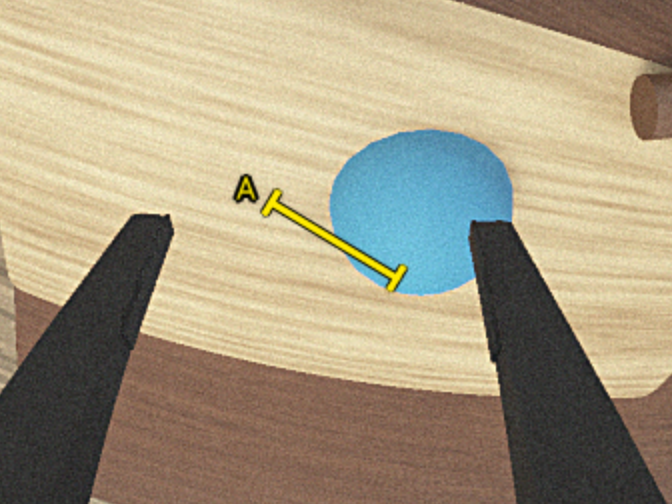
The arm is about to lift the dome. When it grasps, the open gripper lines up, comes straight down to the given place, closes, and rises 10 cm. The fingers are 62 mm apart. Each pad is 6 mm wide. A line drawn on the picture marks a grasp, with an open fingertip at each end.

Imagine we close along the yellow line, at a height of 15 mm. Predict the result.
A finger hits the dome on the way in.
